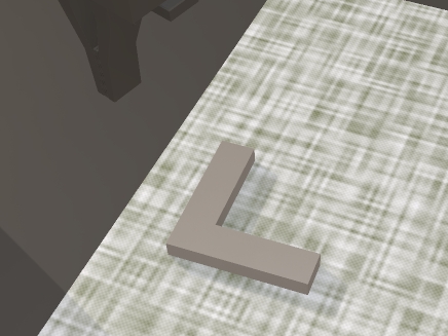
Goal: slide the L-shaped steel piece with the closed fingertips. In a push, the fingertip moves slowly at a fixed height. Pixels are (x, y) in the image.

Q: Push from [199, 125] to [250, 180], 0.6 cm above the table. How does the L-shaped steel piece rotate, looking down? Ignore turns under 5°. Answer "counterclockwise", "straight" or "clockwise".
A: clockwise
